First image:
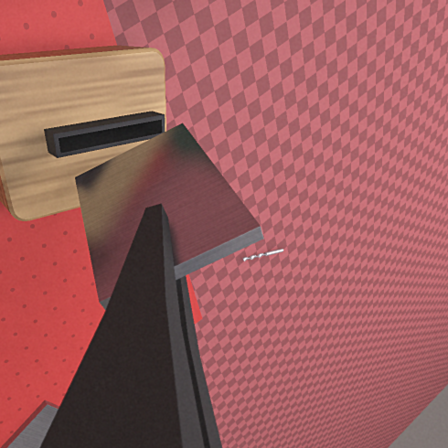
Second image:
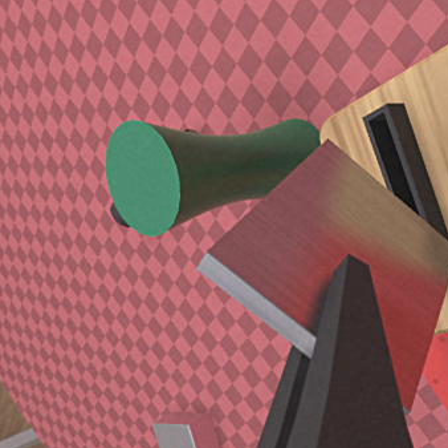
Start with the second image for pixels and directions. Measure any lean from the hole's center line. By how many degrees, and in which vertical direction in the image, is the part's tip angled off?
17° up
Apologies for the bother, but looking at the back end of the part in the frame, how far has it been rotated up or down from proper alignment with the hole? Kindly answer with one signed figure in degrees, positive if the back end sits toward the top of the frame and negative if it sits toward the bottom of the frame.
-17°
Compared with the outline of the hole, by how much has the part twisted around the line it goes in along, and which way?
Anticlockwise, 23°.
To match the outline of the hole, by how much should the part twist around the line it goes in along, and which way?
Clockwise, 23°.
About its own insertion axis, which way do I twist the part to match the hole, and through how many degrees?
Clockwise, through 23 degrees.
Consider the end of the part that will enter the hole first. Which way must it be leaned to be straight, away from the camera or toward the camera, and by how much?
Toward the camera, 12°
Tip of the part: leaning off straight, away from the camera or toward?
Away
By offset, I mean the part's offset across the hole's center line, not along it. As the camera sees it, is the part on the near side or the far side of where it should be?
the near side
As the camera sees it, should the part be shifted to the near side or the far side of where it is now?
the far side
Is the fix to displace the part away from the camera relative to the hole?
Yes
